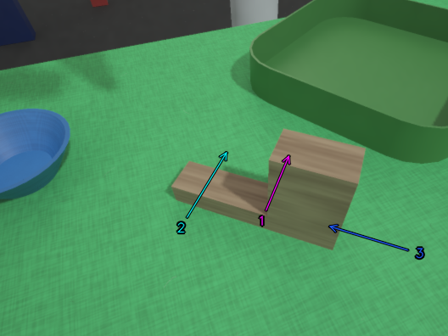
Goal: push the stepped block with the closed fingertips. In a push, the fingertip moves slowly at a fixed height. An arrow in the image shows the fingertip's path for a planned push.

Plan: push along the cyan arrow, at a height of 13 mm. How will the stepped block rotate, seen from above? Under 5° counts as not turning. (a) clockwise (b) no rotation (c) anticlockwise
a
